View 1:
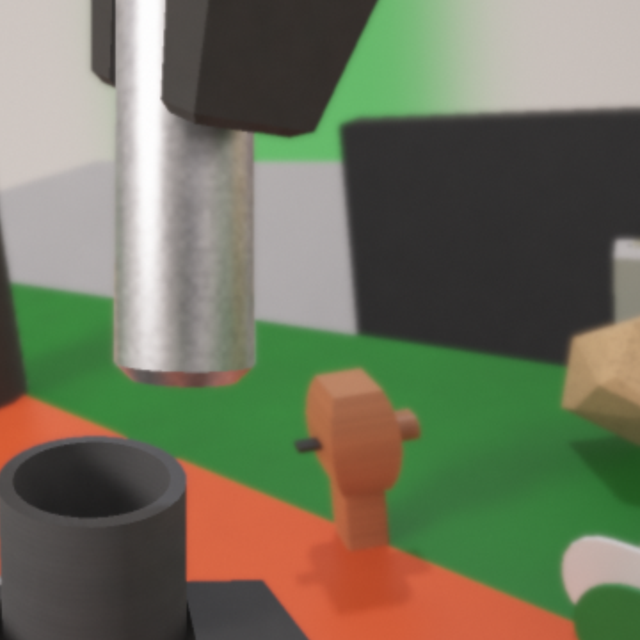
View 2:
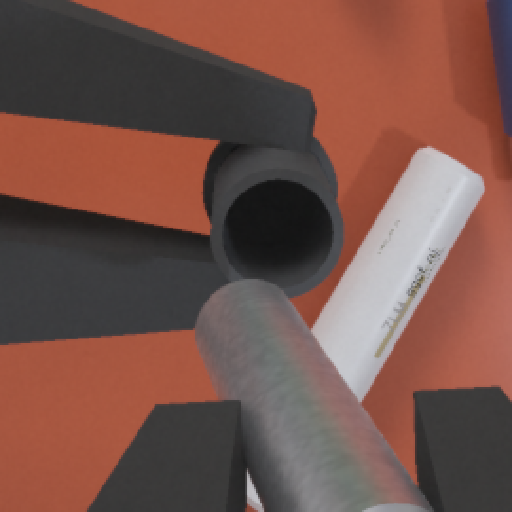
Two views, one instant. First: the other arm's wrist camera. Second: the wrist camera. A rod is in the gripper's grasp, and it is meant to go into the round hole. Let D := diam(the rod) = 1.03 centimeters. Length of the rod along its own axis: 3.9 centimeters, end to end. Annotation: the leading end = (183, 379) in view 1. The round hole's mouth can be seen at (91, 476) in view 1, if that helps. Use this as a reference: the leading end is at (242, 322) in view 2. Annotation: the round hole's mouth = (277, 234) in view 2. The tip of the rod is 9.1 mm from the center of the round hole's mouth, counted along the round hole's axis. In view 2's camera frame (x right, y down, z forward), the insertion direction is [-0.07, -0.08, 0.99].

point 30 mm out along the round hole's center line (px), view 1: (83, 94)
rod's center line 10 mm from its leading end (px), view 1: (183, 243)
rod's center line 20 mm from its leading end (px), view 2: (299, 428)
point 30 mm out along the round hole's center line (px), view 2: (296, 343)
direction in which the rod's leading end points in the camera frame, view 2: [-0.29, -0.14, 0.95]
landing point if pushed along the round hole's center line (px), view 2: (241, 290)
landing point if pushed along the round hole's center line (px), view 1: (183, 493)

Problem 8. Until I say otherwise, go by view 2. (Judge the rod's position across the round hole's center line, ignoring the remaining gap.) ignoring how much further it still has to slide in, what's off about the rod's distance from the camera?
it's too far

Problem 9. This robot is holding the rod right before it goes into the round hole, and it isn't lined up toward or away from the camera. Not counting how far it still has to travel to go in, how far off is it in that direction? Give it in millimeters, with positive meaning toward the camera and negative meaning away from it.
-6.0 mm

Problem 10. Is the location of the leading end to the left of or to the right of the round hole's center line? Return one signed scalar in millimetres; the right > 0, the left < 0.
-4.6

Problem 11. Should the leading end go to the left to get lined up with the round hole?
no

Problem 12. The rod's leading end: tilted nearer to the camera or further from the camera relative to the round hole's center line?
nearer

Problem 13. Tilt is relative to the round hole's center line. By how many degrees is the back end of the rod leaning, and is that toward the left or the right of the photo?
12.3°, toward the right.
